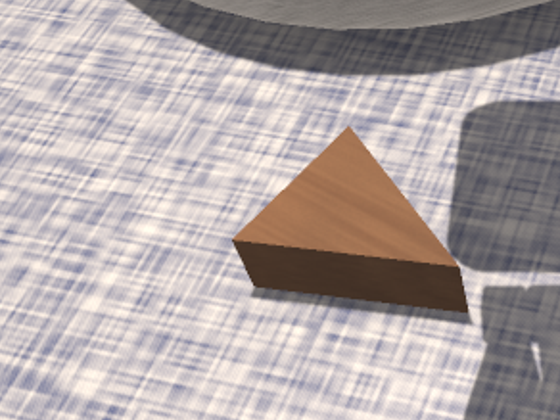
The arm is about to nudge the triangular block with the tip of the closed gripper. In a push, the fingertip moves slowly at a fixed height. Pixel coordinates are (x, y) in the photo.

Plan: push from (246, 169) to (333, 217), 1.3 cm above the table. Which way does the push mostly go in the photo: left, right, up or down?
right

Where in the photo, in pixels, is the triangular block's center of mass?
(353, 232)

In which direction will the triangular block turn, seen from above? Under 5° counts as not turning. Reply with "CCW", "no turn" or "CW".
no turn
